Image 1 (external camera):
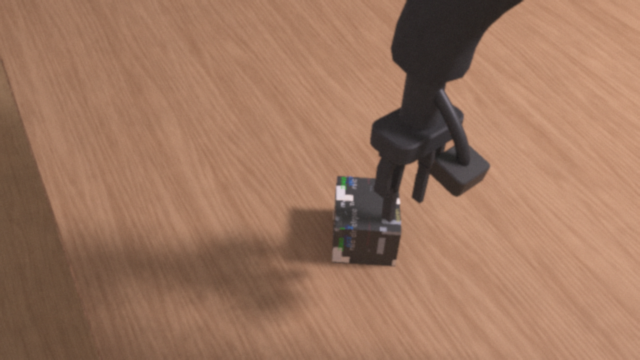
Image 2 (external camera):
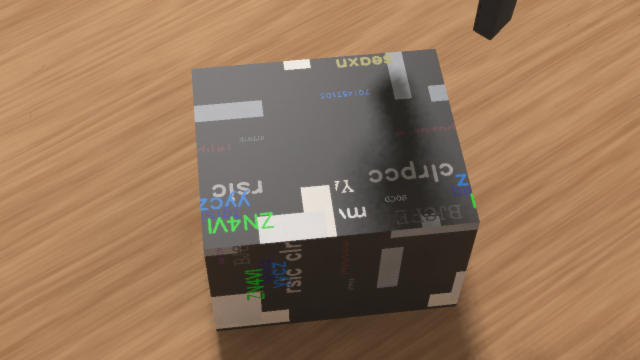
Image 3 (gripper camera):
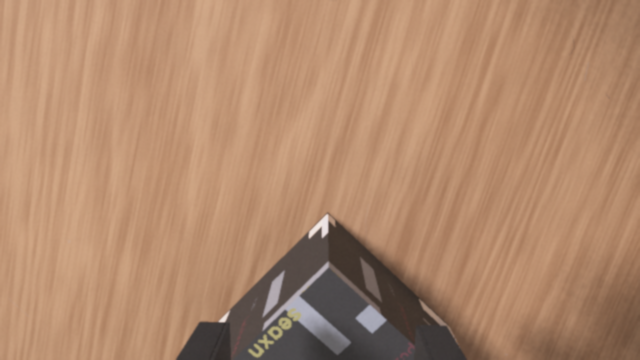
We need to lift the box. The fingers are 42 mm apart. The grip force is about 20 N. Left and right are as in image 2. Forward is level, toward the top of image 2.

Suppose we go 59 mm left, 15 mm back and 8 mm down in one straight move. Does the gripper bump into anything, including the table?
No.
